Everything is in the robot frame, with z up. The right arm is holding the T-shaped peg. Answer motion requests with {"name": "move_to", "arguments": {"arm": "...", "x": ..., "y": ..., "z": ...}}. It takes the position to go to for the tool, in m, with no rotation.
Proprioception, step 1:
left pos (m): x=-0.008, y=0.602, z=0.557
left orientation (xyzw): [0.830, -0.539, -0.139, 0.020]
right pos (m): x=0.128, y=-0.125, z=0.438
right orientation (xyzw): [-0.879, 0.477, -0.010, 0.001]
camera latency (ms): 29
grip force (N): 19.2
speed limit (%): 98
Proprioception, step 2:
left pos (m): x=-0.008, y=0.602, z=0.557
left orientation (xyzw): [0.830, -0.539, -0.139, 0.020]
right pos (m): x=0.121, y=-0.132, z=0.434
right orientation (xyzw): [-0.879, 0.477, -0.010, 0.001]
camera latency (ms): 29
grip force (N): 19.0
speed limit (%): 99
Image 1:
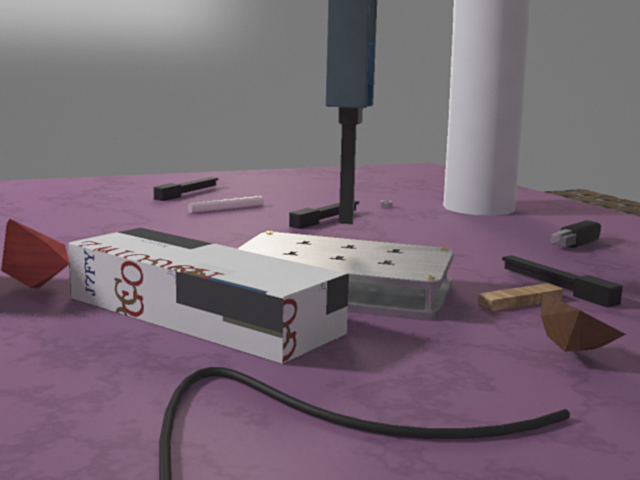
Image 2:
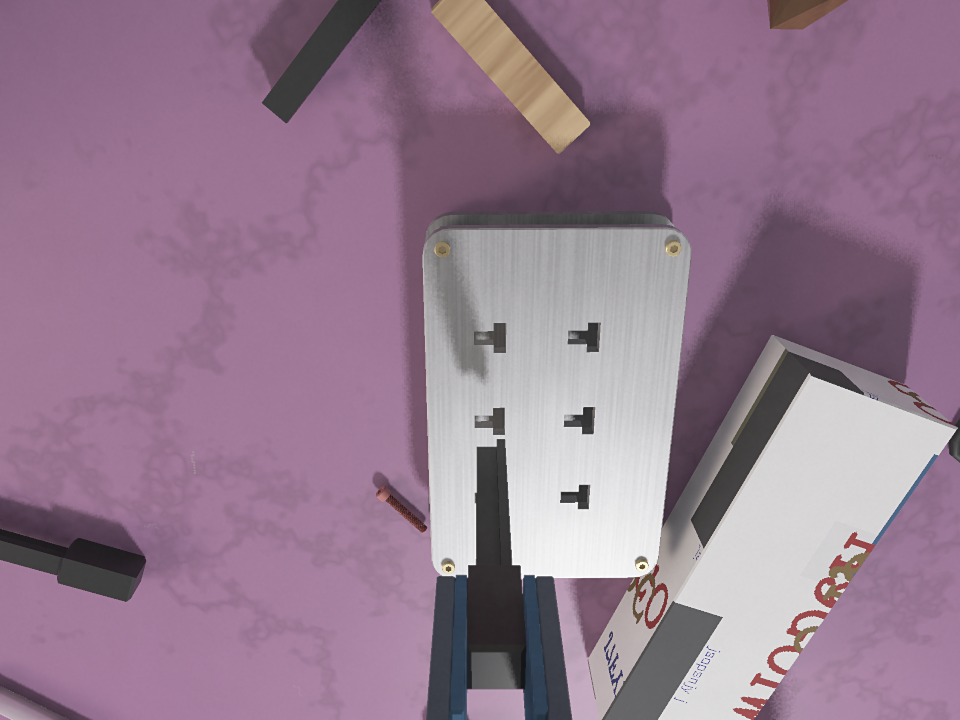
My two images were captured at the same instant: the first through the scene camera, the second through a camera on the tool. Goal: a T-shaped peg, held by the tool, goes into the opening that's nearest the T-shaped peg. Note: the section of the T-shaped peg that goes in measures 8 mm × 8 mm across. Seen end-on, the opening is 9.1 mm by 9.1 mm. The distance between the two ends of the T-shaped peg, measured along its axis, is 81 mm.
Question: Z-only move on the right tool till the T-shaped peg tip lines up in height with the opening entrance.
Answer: {"name": "move_to", "arguments": {"arm": "right", "x": 0.121, "y": -0.132, "z": 0.420}}

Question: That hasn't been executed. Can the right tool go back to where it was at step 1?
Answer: {"name": "move_to", "arguments": {"arm": "right", "x": 0.128, "y": -0.125, "z": 0.438}}

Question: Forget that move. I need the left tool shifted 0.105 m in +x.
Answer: {"name": "move_to", "arguments": {"arm": "left", "x": 0.097, "y": 0.602, "z": 0.557}}
